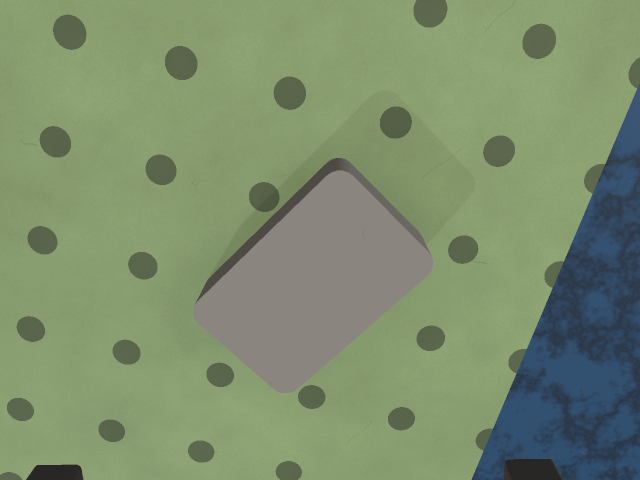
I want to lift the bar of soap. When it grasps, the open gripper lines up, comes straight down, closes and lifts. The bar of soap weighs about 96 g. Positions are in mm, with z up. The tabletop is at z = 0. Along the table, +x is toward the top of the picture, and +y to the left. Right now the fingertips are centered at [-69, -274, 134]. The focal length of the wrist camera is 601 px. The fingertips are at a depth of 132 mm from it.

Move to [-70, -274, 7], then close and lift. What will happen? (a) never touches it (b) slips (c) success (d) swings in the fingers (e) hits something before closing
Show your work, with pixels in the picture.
Open fingertips: [200, 271] and [420, 267]
Their height above the table: 7 mm
Way in: clear.
The fingers overlap it by 18 mm from their tips.
Width at the pads: 71 mm
Once gripped, the pads press on it about 30° from head-on.
Weight: about 96 g
Center of mass: [311, 276], 2 mm horizontally from the middle of where it's gripped
The pads can hold that.
Answer: c

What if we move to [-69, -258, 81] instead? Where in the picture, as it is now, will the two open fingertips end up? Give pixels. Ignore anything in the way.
[98, 357] and [401, 352]

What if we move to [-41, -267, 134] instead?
[35, 364] and [483, 356]
